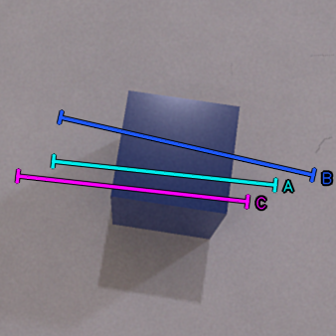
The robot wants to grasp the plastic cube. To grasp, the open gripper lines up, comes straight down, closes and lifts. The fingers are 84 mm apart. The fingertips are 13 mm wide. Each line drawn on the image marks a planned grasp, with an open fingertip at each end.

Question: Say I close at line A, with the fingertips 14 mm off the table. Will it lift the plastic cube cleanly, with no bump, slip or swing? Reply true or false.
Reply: true
